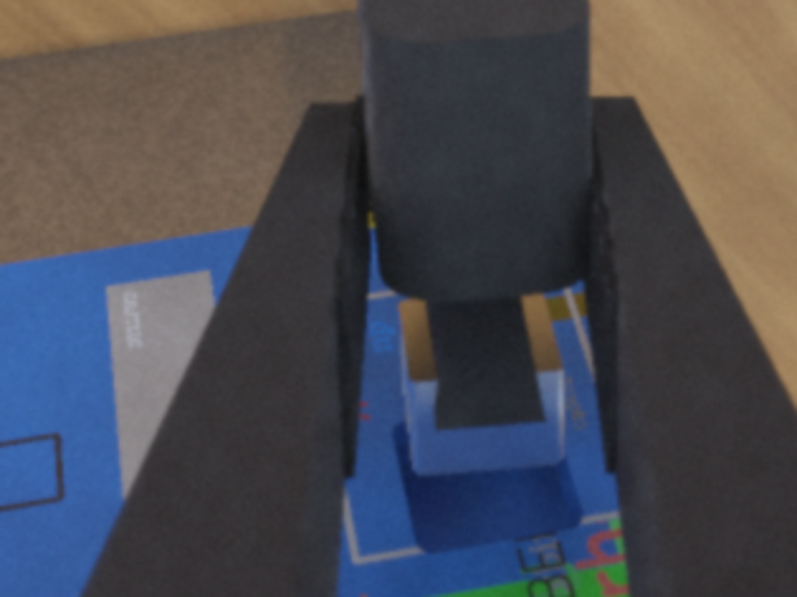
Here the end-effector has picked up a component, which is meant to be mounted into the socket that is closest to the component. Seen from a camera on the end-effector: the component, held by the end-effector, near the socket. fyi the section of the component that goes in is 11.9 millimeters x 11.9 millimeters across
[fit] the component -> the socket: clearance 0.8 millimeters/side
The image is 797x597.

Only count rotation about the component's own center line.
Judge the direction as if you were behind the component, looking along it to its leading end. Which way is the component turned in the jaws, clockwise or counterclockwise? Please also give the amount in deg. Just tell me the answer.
6° counterclockwise
